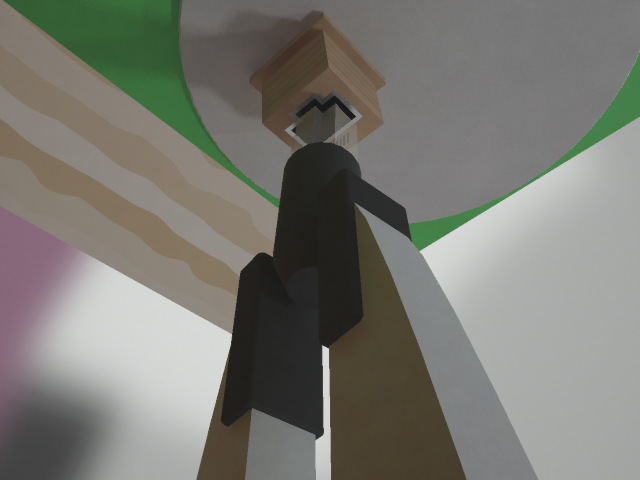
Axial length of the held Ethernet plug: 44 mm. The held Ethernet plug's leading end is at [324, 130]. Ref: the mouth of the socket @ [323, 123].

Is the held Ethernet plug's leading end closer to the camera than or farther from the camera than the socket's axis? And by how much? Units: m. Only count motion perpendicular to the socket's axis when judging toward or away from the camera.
0.0000 m
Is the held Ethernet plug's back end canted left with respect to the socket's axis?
Yes
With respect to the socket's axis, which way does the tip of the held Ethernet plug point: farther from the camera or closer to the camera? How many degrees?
3.7° farther
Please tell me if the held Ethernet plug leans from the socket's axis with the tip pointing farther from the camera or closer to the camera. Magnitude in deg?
3.7° farther
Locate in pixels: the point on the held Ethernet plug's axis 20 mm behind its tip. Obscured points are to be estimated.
[321, 189]
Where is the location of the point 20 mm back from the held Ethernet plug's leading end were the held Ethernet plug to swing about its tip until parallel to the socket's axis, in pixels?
[332, 194]
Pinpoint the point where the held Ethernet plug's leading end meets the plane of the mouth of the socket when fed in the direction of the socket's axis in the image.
[323, 123]
